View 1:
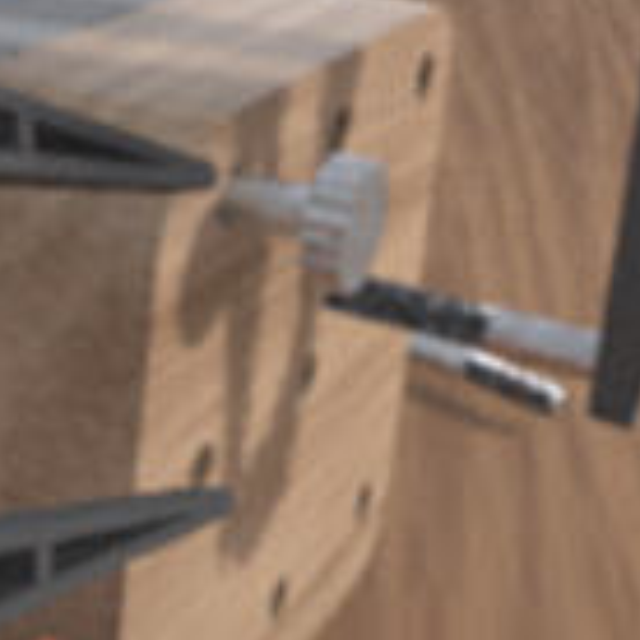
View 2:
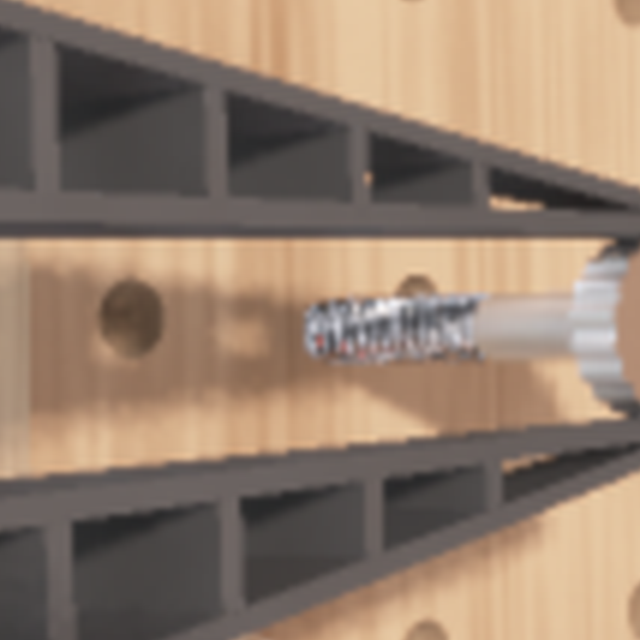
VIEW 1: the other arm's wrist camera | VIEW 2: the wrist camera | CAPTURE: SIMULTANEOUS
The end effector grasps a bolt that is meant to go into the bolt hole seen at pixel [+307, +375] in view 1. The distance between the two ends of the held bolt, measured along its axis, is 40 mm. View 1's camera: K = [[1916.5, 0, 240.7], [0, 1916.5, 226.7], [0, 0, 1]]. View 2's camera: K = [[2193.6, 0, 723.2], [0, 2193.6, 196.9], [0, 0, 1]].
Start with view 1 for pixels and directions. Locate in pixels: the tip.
[329, 287]

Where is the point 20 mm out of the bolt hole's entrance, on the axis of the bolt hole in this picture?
[457, 416]

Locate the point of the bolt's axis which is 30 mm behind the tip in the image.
[564, 350]

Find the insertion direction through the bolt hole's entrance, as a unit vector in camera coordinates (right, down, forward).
[-0.91, -0.23, 0.34]

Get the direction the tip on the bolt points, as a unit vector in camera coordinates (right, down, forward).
[-0.91, -0.24, 0.34]

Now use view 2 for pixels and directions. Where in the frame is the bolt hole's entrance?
[417, 308]

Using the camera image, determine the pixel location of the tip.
[326, 330]

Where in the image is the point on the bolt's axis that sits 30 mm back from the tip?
[577, 326]

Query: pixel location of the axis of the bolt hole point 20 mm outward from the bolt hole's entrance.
[573, 305]

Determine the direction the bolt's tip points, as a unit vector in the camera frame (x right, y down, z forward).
[-0.79, 0.05, 0.61]

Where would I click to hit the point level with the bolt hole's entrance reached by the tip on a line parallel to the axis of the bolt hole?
[312, 330]

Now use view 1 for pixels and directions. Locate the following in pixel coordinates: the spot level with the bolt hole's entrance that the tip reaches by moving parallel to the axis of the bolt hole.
[315, 283]

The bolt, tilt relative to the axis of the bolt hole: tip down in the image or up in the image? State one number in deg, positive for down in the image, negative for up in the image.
-1

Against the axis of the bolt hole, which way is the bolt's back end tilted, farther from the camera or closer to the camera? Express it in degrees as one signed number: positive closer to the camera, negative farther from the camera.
0

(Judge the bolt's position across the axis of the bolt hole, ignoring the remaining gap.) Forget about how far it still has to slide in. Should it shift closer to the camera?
No

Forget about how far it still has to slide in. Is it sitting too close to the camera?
Yes

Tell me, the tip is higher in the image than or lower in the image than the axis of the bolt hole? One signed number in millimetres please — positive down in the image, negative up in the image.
-11.4

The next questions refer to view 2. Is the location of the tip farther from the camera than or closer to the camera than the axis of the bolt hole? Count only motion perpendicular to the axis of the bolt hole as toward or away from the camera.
closer
